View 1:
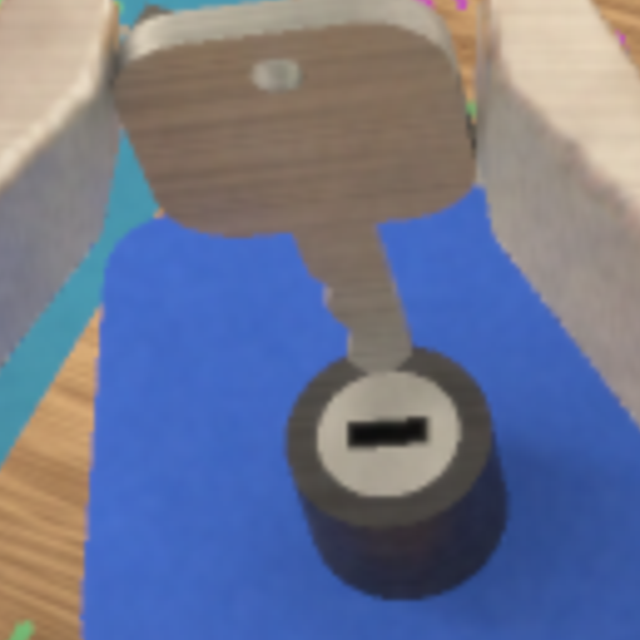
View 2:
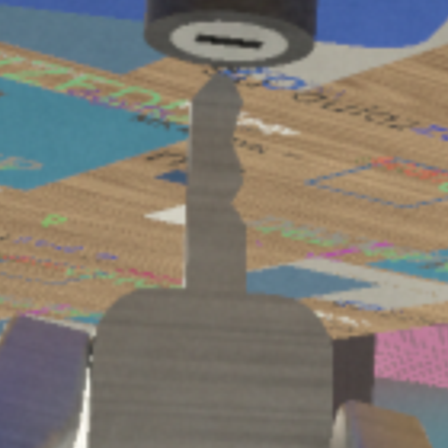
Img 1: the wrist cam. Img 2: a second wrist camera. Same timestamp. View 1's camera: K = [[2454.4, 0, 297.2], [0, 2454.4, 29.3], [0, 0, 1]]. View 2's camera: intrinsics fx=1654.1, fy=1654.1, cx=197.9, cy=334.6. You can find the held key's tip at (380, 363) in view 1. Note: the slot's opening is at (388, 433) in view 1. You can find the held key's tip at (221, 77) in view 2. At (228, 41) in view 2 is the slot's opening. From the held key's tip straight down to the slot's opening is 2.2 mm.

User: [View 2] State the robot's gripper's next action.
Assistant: Tilt the held key's back end 2.0 degrees to the left, pivoting on its tip. Shift the held key 0.6 mm to the right and 5.8 mm toward the viewer. Then guide it straight in.
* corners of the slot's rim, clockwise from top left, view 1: (346, 423), (428, 416), (429, 443), (347, 450)
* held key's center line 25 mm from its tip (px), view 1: (328, 208)
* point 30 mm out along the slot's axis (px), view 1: (336, 241)
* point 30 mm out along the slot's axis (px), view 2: (210, 315)
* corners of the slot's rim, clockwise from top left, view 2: (197, 33), (264, 41), (259, 49), (193, 41)
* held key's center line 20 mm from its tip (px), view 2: (215, 253)
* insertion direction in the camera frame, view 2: [0.07, -0.99, 0.15]
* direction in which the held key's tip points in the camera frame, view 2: [0.03, -0.99, 0.17]
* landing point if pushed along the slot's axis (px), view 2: (222, 58)
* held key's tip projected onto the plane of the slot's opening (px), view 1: (383, 376)
